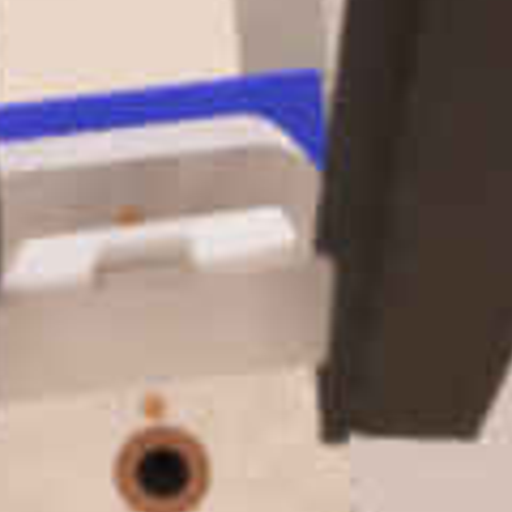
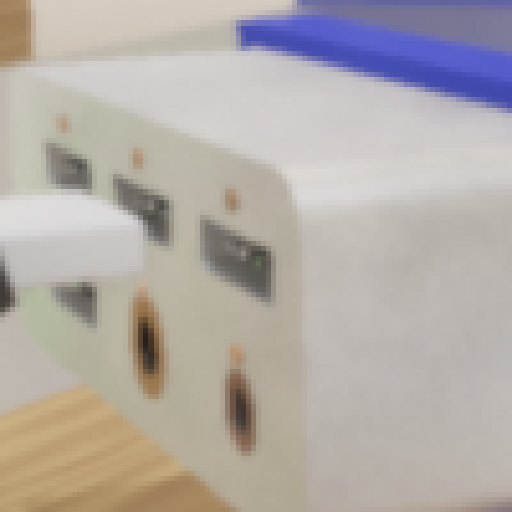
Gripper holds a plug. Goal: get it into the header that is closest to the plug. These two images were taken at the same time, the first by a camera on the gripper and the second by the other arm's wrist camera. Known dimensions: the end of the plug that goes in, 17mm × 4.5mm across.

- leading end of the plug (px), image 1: (156, 258)
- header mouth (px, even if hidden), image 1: (140, 294)
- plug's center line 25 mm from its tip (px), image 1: (153, 333)
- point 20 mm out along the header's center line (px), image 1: (135, 350)
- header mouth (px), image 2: (235, 259)
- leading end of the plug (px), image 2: (113, 230)
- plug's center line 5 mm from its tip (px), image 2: (55, 237)
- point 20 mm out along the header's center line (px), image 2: (11, 286)
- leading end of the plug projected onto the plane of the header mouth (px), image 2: (241, 216)
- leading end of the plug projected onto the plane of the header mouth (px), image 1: (157, 234)
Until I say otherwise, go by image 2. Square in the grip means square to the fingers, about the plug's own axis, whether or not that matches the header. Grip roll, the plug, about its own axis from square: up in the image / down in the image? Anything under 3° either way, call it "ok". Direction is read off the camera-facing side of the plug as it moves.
up
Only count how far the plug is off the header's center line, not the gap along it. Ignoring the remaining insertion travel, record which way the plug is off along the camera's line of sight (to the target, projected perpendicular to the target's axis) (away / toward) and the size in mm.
Toward, 2.6 mm
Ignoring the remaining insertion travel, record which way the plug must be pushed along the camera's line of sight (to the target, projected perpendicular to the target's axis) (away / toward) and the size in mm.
Away, 2.6 mm
